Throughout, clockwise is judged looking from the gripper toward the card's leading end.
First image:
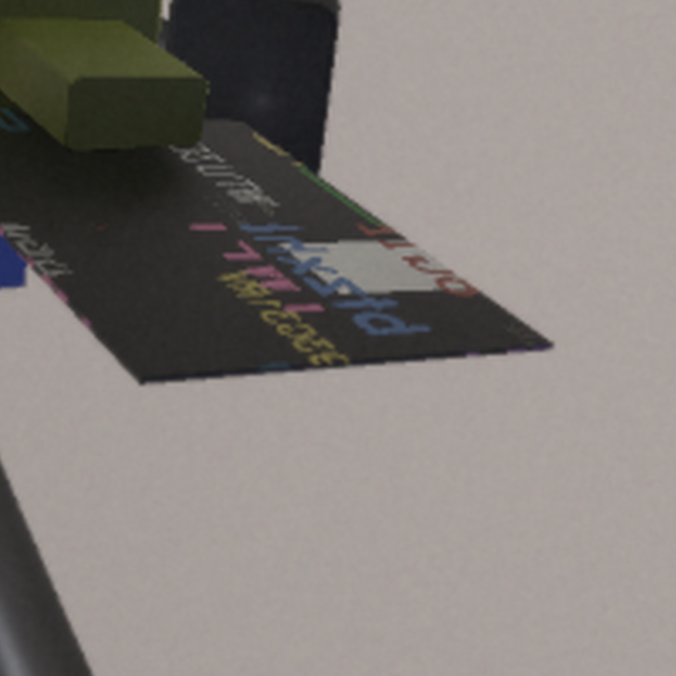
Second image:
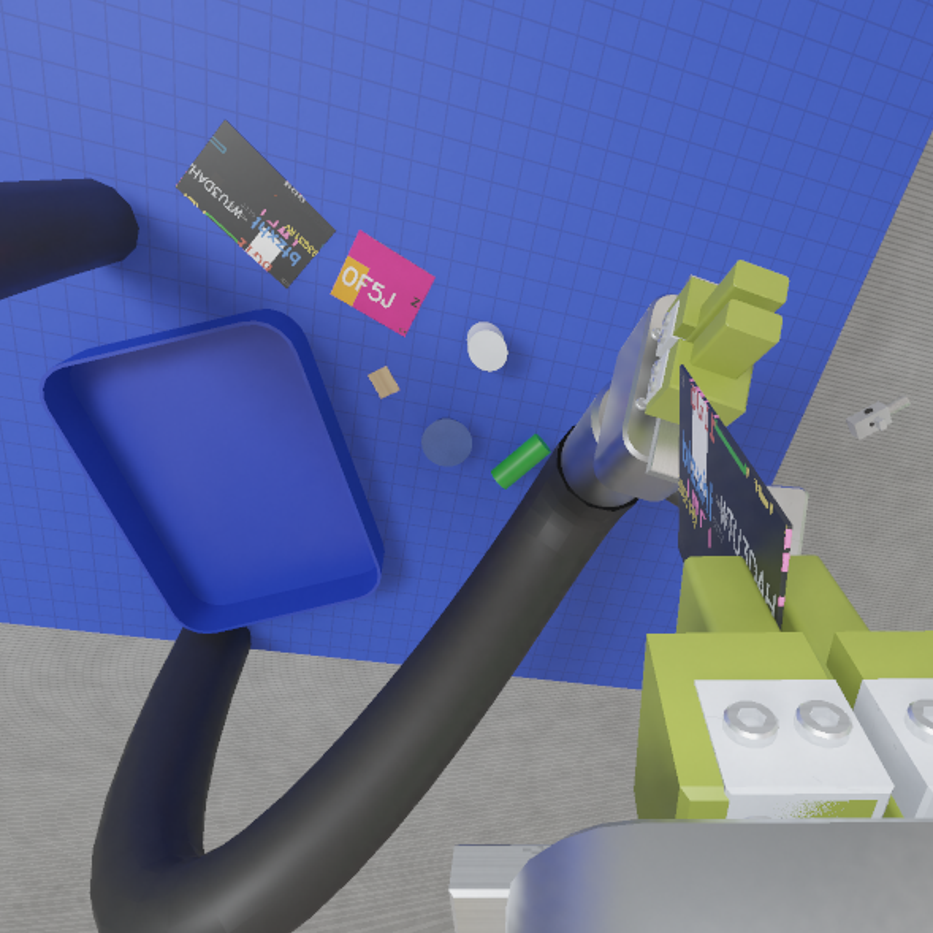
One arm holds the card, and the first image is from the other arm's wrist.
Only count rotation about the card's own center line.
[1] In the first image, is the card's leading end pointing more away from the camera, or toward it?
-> toward
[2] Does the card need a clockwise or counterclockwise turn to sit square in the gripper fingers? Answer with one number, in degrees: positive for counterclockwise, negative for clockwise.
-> -5
